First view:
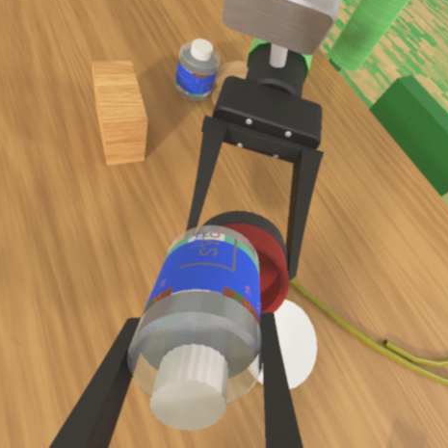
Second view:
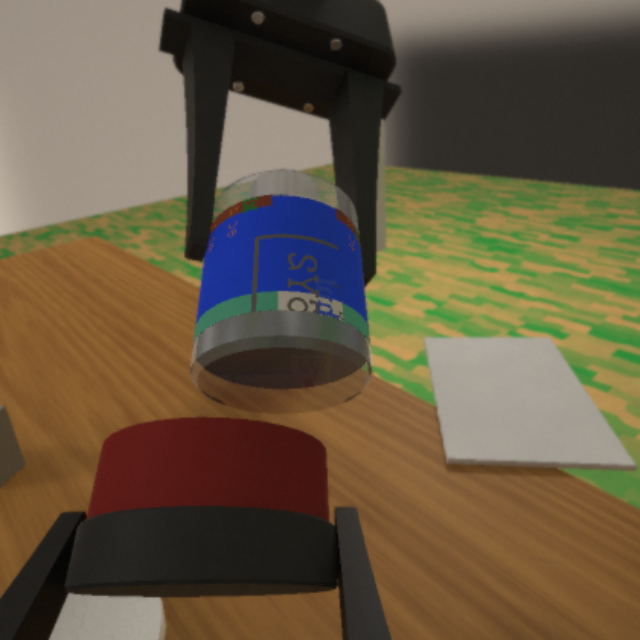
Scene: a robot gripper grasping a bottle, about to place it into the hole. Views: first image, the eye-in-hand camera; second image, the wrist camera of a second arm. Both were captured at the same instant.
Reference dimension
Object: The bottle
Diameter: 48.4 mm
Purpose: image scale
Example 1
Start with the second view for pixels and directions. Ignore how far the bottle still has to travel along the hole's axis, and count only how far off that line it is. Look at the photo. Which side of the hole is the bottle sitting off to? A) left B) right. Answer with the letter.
B
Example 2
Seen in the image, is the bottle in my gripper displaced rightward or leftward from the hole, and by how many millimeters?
Rightward, 16.7 mm
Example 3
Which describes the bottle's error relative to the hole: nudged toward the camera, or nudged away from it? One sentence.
It's nudged toward the camera.
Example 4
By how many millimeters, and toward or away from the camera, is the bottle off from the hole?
23.1 mm toward the camera.
